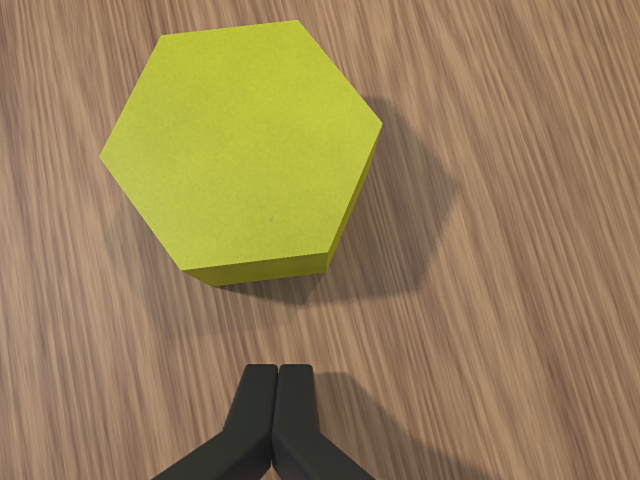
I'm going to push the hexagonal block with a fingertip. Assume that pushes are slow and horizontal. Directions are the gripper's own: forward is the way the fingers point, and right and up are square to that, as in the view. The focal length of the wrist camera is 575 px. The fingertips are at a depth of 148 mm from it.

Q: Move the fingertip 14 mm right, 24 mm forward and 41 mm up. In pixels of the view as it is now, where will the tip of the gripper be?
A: (335, 203)

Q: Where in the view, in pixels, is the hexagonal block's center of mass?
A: (250, 164)

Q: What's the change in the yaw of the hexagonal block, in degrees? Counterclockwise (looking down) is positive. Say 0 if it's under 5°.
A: 26
